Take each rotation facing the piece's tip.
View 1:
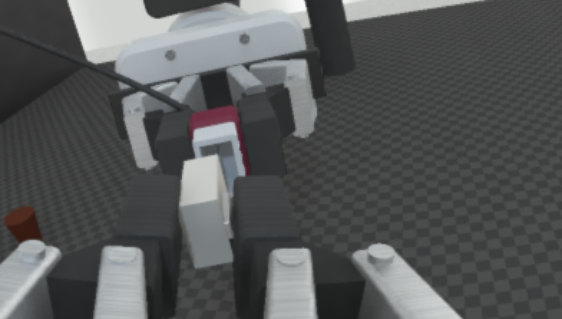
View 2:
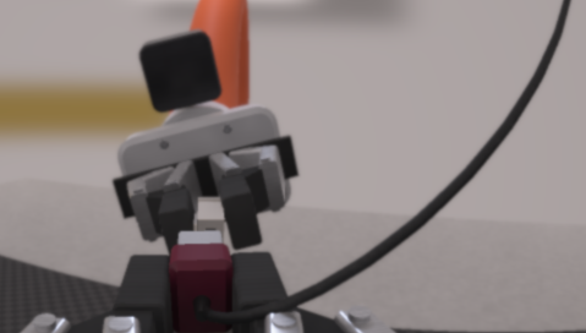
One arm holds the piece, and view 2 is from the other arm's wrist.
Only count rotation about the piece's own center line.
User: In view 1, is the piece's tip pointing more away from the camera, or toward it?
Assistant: away
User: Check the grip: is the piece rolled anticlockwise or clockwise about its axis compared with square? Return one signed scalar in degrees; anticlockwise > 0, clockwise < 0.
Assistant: -14
